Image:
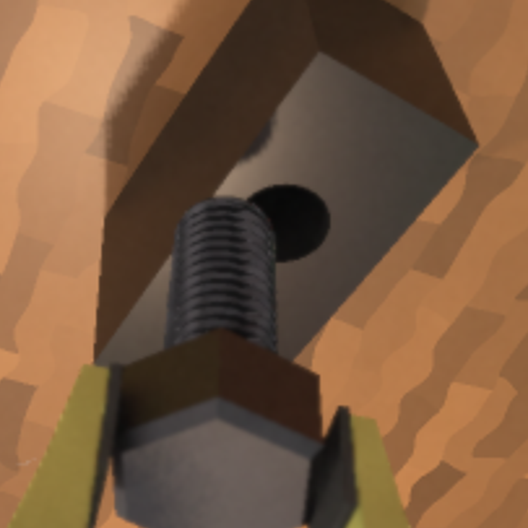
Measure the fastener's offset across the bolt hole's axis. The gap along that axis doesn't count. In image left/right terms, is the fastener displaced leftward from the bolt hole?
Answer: Yes

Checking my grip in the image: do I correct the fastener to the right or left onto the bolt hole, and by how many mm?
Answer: Right, 9.8 mm

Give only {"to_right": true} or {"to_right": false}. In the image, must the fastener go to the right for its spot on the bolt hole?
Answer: {"to_right": true}

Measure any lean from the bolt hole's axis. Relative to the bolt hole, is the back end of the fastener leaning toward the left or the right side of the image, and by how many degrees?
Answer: Toward the left side, 4 degrees

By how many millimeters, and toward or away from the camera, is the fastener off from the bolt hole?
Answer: 11.5 mm toward the camera.
